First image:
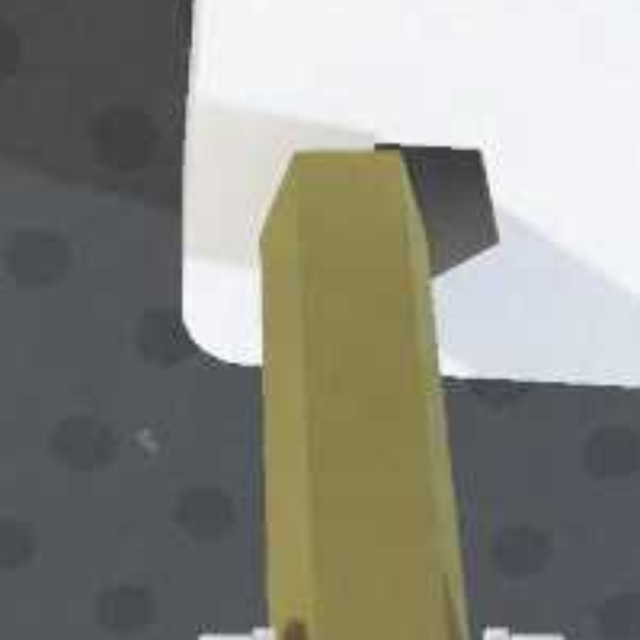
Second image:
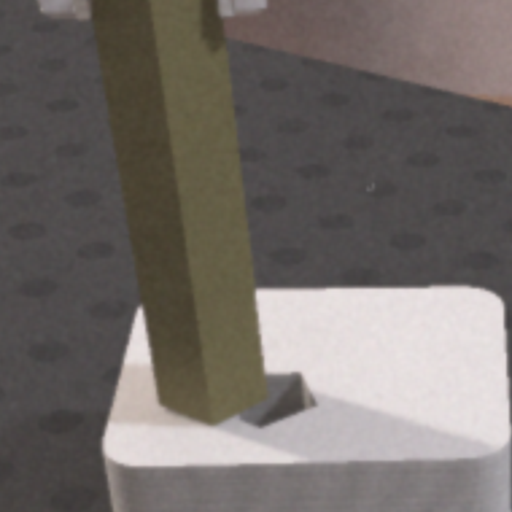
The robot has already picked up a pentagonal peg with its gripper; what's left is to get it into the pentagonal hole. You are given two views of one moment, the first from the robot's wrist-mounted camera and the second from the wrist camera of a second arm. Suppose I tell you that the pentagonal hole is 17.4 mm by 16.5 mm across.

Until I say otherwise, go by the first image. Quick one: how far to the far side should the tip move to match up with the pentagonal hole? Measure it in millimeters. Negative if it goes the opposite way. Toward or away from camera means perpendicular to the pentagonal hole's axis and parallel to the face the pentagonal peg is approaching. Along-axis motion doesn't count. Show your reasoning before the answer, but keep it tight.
The first image: tip at (344, 212), pentagonal hole at (419, 212)
The second image: tip at (214, 390), pentagonal hole at (264, 397)
Let g be the gap along the axis, d the offset away from the first image's camera, and s the offset to the right in the first image
s ≈ -7.6 mm
In the first image it looks -1.5 mm out along the axis: 0.45 g + 0.89 d + 0.03 s = -1.5
In the second image it looks 1.8 mm out along the axis: 0.84 g - 0.53 d + 0.06 s = 1.8
Solving: g = 1.4 mm, d = -2.1 mm
=> 2.1
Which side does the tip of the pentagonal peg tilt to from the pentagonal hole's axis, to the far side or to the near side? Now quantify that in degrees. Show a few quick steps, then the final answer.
Tip at (344, 212)
50 mm back along its center line: (365, 540)
If it were straight, that would be at (373, 477)
The difference has a component of 64.4 px to the far side
At about 9.64 px/mm, that's 64.4 / 9.64 = 6.7 mm
Its back end leans asin(6.7 / 50) = 8° that way, so its tip points to the near side
=> Near side, 8 degrees
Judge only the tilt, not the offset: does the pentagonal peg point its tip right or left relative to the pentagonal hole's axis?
Right
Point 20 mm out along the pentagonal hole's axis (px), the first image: (435, 307)
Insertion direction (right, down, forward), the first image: [0.00, -0.63, 0.78]
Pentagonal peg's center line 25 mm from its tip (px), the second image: (196, 265)
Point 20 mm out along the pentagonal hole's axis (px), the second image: (253, 289)
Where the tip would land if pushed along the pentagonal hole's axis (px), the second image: (214, 397)
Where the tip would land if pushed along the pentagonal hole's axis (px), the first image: (343, 206)
